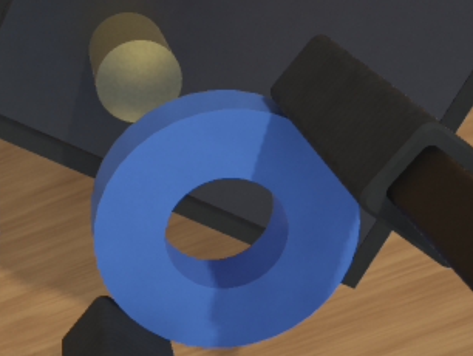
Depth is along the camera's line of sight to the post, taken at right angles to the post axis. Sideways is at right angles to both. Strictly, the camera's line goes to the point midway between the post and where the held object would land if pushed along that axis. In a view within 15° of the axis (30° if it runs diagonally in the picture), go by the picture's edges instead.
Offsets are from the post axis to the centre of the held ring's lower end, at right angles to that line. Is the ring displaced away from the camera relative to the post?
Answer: Yes

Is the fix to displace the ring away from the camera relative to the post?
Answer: No

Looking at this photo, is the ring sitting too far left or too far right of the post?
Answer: It's sitting too far right.

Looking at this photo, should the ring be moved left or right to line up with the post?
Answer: It should be moved left.
